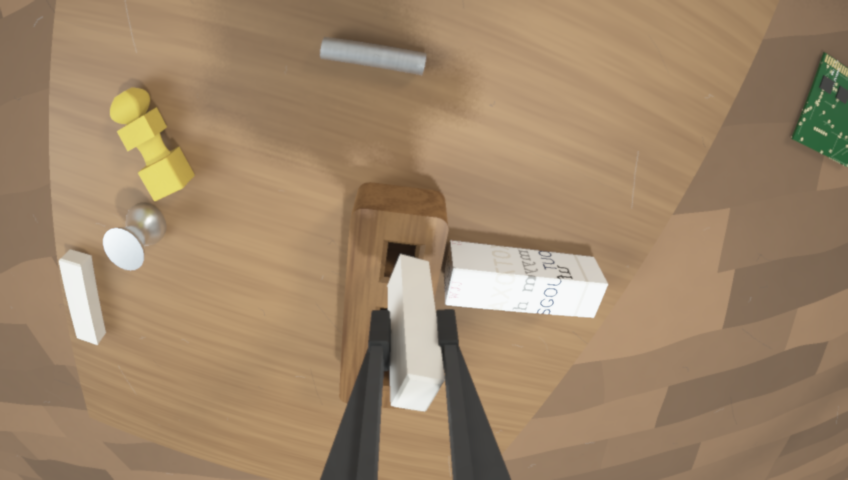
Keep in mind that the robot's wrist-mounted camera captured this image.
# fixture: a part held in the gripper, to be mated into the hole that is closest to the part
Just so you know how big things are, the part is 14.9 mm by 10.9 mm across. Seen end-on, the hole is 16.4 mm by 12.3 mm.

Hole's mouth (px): (401, 264)
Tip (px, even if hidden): (407, 272)
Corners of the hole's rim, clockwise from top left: (387, 244), (420, 248), (414, 283), (383, 279)
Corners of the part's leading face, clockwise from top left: (401, 255), (425, 261), (413, 287), (390, 282)
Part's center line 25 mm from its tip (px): (411, 317)
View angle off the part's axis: 38°
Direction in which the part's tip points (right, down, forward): [-0.06, -0.54, 0.84]
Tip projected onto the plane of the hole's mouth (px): (408, 263)
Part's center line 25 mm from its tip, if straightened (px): (406, 315)
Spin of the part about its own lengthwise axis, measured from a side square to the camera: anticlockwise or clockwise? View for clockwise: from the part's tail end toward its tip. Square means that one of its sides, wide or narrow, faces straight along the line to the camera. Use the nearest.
Clockwise
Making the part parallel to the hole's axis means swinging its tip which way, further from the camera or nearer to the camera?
Further
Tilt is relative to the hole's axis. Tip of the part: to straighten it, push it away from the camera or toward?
Away
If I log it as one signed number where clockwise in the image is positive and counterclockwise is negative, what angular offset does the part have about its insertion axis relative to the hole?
12°
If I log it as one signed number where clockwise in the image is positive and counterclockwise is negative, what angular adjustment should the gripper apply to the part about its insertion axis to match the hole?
-12°
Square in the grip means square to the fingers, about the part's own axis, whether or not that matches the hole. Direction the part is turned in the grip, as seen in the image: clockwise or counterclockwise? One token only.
clockwise
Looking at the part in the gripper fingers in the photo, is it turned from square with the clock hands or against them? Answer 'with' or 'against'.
with
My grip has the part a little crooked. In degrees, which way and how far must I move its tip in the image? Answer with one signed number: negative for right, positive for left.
-4°
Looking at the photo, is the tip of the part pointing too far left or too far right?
It's pointing too far left.
